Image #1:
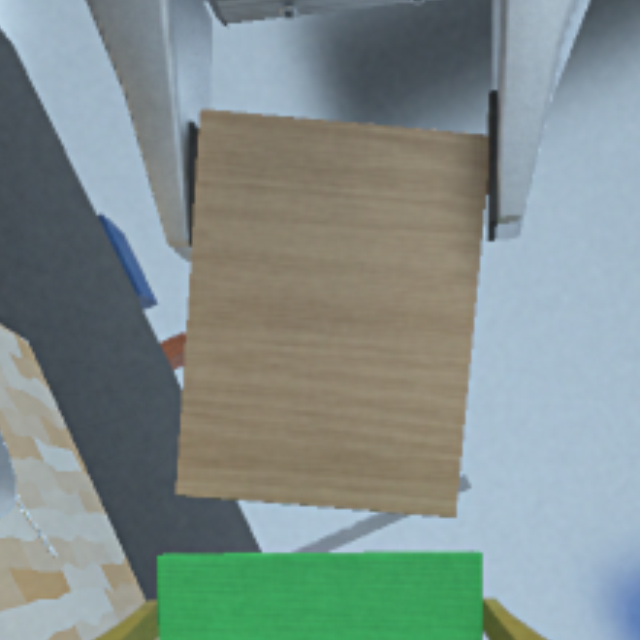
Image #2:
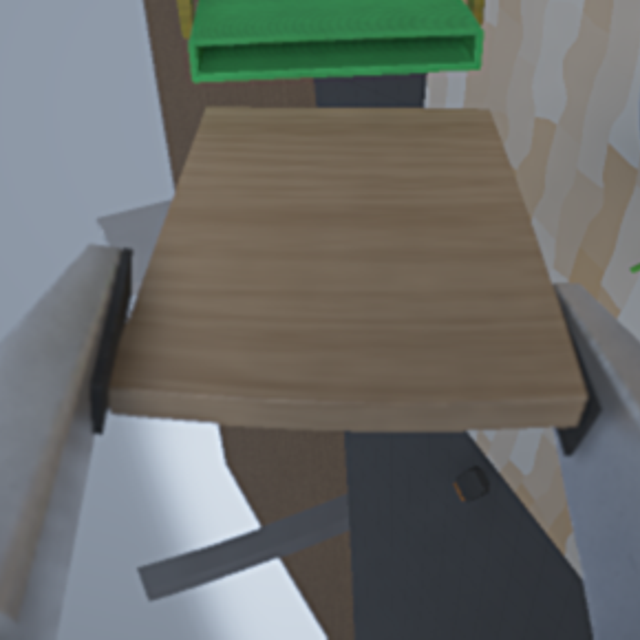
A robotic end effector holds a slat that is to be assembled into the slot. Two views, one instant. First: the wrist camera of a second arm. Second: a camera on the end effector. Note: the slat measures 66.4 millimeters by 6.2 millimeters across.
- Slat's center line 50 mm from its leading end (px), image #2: (348, 251)

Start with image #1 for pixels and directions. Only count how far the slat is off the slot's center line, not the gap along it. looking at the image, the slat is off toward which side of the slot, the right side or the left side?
the left side

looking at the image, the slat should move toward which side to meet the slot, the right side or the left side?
the right side
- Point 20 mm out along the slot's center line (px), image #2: (347, 94)
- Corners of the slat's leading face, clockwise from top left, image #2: (206, 107), (489, 108), (486, 132), (208, 130)
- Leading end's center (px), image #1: (316, 506)
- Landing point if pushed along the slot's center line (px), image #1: (317, 551)

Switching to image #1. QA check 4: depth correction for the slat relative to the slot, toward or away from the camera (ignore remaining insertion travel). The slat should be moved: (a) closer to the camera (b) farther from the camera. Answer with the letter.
a

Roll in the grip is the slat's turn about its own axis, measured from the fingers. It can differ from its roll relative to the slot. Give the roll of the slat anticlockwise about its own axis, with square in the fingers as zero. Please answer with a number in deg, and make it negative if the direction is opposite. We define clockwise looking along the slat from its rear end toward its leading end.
+9.2

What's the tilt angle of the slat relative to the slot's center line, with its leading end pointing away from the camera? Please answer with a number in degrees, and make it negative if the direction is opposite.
+2.5
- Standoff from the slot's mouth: 11 mm

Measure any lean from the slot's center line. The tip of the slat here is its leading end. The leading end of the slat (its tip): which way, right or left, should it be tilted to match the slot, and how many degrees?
Right, 5.2°

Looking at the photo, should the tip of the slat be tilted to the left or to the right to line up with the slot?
To the right.
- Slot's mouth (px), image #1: (320, 553)
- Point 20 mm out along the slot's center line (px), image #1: (319, 464)
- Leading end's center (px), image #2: (347, 119)
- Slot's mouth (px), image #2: (338, 55)
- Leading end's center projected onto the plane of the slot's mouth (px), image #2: (343, 97)
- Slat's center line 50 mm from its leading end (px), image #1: (333, 294)

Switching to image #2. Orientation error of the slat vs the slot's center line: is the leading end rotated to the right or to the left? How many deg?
Right, 4.7 degrees

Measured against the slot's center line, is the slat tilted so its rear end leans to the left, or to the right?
Left
